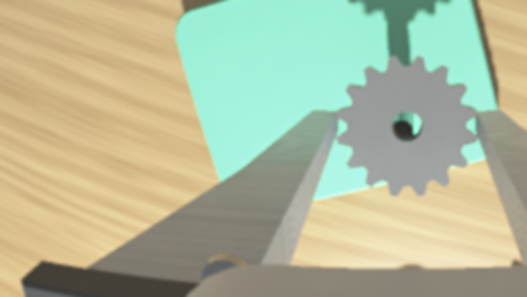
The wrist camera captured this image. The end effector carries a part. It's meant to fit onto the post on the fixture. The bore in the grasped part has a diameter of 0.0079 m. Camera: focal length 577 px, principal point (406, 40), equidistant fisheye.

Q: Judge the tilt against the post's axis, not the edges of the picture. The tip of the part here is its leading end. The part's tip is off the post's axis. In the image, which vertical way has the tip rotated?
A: Down
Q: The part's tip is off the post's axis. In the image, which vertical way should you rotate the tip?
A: Up
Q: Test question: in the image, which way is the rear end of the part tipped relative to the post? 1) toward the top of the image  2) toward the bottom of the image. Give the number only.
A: 1
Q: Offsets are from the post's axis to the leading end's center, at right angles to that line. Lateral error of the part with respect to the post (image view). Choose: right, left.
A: Right
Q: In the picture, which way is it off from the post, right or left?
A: right
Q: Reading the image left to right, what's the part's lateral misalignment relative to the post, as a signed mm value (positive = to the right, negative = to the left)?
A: +1.5 mm
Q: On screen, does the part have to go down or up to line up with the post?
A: Down
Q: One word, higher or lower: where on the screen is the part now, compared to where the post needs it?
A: higher
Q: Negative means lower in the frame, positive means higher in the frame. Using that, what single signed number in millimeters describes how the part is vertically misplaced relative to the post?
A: +3.6 mm
